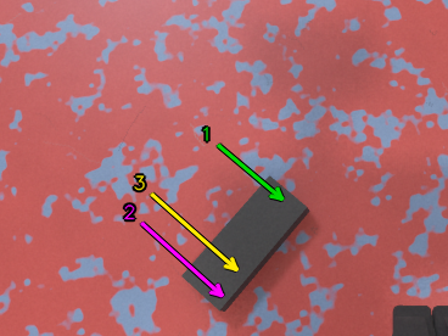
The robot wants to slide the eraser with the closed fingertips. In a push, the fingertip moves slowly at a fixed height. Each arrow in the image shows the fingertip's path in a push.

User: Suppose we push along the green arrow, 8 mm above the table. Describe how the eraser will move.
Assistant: It slides, and turns clockwise by about 30° (seen from above).
